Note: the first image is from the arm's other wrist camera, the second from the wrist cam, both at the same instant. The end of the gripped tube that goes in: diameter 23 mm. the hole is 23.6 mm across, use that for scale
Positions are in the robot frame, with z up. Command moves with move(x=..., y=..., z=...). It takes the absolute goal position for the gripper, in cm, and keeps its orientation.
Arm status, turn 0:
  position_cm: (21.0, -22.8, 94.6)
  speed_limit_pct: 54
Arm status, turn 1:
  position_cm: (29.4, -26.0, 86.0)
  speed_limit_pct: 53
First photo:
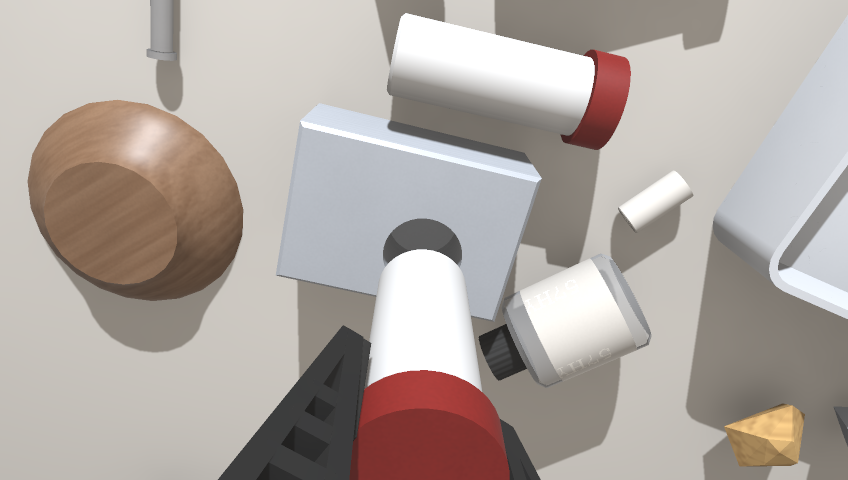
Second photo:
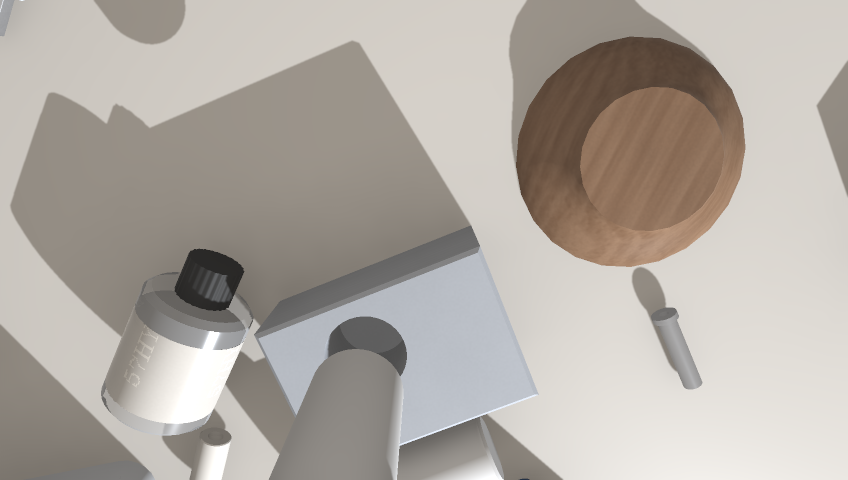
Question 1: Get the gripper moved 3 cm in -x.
move(x=26.4, y=-26.0, z=86.0)
